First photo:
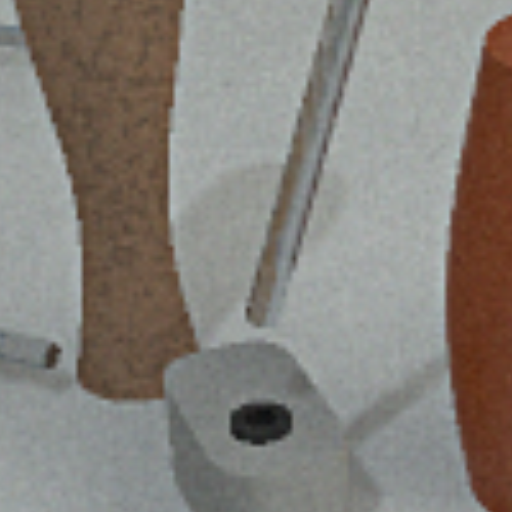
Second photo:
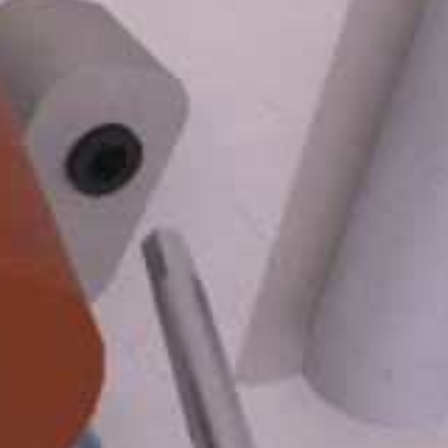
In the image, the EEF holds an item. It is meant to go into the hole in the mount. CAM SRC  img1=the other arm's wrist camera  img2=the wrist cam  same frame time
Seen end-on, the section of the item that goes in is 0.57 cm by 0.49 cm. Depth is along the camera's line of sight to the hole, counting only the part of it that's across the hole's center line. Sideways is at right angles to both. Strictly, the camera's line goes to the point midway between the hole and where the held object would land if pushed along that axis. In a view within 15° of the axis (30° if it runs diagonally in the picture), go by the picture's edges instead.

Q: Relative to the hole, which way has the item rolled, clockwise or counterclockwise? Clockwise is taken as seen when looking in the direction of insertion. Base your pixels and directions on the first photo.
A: Counterclockwise
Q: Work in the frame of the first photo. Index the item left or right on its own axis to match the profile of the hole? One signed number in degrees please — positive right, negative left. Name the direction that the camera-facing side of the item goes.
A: -16
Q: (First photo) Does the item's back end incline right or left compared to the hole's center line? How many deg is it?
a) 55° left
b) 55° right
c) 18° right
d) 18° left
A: c
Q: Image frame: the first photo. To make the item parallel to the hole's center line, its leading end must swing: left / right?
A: Right
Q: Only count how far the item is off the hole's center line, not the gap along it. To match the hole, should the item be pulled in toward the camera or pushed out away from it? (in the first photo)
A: Pulled in
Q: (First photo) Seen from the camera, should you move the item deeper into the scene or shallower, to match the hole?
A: Shallower
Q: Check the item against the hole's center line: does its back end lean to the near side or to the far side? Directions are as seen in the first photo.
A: Far side
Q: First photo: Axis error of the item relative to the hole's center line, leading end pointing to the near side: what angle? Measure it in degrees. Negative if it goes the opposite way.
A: +8
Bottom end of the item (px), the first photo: (260, 322)
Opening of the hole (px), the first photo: (260, 418)
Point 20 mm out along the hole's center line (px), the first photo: (252, 311)
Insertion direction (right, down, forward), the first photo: [0.04, 0.86, 0.51]
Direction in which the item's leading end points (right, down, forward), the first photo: [-0.26, 0.90, 0.35]
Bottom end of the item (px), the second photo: (163, 244)
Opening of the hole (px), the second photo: (107, 164)
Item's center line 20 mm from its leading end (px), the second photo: (194, 346)
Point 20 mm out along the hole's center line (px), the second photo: (184, 253)
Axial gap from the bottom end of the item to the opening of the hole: 17.5 mm
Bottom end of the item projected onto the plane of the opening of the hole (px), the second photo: (98, 166)
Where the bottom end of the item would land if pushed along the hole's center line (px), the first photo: (267, 414)
